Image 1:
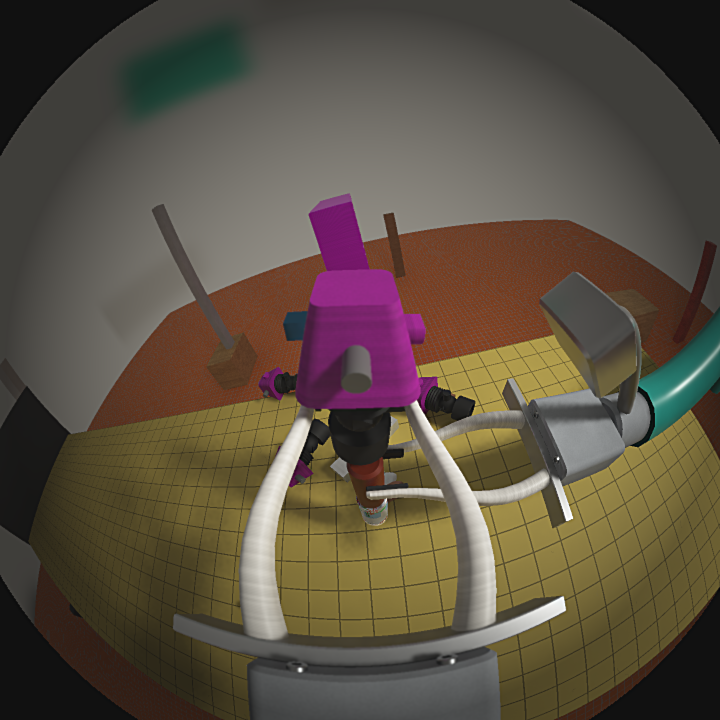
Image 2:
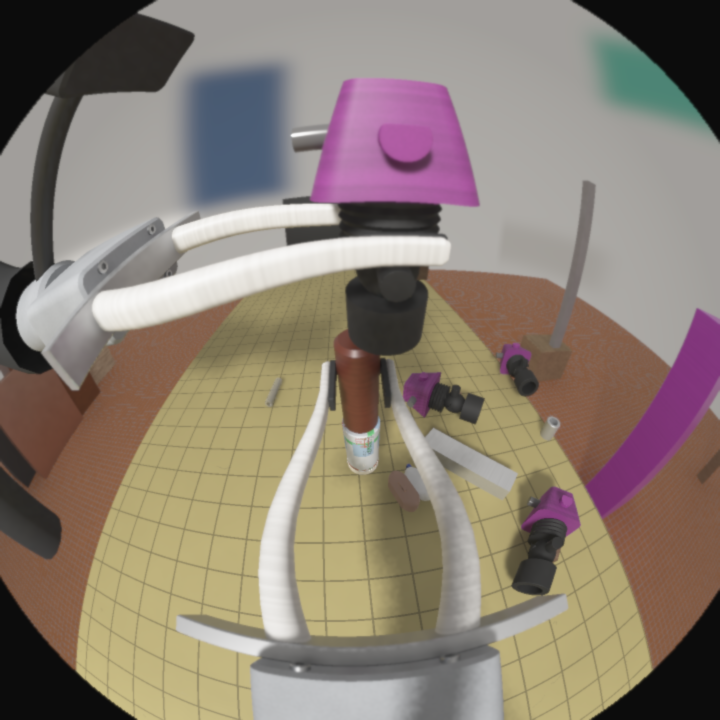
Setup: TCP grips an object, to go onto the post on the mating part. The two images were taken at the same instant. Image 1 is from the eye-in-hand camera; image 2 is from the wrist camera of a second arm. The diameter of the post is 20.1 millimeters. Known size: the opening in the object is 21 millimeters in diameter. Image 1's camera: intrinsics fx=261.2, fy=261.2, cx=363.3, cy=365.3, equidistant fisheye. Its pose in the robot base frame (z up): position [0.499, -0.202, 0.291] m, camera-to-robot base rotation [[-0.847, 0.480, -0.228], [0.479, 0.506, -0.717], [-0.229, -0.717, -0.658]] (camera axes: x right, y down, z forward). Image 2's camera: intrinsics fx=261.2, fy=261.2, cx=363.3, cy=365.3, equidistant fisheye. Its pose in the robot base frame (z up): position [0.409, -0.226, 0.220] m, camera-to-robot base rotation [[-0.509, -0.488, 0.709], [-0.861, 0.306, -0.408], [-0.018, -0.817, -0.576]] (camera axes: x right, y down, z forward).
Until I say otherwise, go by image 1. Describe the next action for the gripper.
Swing the object's back end 4 deg to the left, pivoting on its leading end. Shift the object 12.1 mm toward the viewer. Then slide it straight on.
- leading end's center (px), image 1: [360, 440]
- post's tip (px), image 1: [364, 461]
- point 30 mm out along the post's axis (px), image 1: [358, 431]
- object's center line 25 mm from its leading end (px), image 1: [359, 413]
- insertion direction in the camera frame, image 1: [0.09, 0.73, 0.68]
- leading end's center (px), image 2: [385, 330]
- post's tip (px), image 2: [356, 338]
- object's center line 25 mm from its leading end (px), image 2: [387, 277]
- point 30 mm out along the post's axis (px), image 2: [353, 271]
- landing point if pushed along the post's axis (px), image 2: [384, 334]
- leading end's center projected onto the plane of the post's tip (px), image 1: [360, 442]
